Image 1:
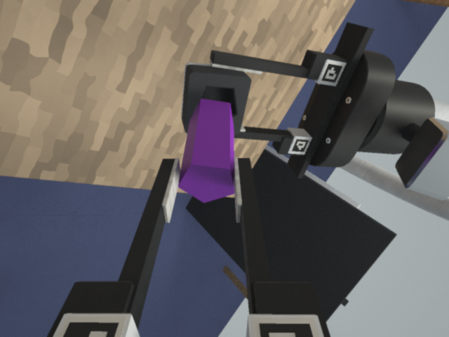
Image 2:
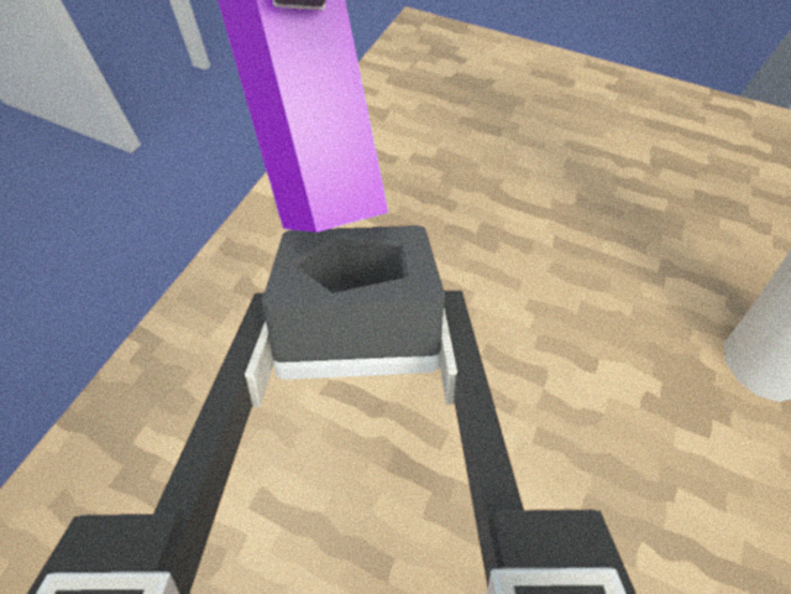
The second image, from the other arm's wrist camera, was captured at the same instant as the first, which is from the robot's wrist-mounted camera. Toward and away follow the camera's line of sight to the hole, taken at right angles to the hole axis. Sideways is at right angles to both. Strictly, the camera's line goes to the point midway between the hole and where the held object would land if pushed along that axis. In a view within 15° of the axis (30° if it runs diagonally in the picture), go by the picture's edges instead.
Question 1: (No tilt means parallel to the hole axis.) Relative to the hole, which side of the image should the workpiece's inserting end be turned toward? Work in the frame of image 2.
Left
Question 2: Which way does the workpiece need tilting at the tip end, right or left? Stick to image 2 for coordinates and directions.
Left
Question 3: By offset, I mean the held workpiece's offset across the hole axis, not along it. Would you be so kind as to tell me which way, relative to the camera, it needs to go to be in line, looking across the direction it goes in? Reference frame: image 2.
Toward the camera
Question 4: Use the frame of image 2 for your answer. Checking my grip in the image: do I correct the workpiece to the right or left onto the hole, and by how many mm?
Right, 3.0 mm
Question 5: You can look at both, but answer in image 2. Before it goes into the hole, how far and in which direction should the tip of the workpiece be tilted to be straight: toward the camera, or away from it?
14° away from the camera
